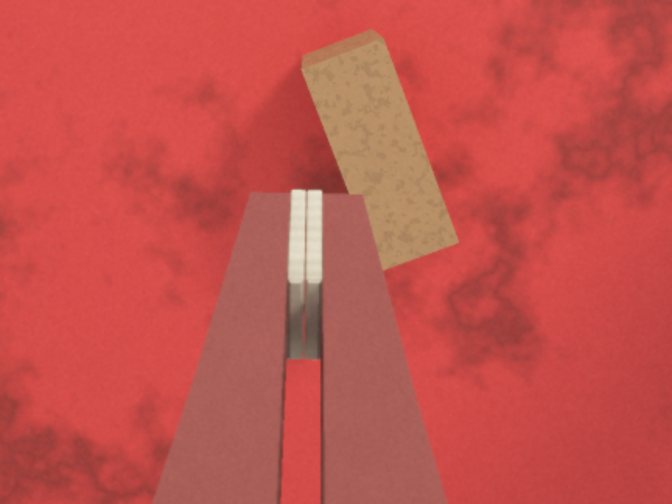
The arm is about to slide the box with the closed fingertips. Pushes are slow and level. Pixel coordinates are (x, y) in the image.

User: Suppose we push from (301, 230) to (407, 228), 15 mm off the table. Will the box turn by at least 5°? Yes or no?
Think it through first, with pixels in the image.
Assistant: In the image, it goes mostly right.
The center of mass is at (375, 142). Projected to the push's height, it's at (373, 136).
The push's line passes below the center of mass.
Pushing right, below the center of mass, turns it counterclockwise.
Answer: Yes
